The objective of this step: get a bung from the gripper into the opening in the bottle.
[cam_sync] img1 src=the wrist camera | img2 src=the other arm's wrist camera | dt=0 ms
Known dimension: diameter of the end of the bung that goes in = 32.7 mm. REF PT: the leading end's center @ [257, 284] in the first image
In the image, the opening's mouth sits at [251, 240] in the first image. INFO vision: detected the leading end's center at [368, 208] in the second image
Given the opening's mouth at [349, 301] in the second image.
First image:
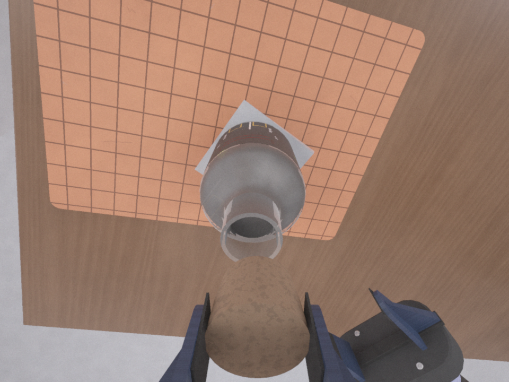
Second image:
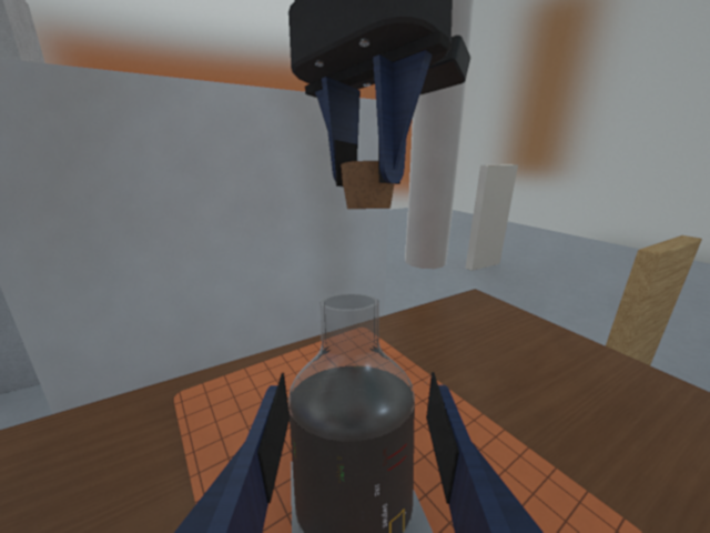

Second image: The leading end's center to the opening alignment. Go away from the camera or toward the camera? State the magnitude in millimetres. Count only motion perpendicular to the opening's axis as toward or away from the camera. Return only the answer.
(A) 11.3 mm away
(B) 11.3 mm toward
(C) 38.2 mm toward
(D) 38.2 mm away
B
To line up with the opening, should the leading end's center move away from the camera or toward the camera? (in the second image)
toward
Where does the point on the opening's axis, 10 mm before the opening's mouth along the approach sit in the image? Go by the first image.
[251, 250]
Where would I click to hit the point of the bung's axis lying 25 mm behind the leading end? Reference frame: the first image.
[257, 335]
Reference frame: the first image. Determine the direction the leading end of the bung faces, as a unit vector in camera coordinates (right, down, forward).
[0.00, -0.41, 0.91]
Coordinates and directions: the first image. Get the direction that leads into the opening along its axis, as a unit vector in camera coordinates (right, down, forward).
[0.00, -0.41, 0.91]
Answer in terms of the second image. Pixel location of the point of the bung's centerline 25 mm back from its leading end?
[368, 169]
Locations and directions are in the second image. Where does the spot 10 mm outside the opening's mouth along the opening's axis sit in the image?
[348, 286]
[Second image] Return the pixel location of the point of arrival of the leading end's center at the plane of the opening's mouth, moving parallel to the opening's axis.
[370, 296]
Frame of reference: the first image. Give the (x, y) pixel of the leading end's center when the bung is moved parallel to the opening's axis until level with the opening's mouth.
[256, 215]
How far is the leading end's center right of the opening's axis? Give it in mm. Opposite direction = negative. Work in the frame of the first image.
3.0
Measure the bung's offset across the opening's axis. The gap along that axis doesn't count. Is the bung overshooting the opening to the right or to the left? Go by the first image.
right
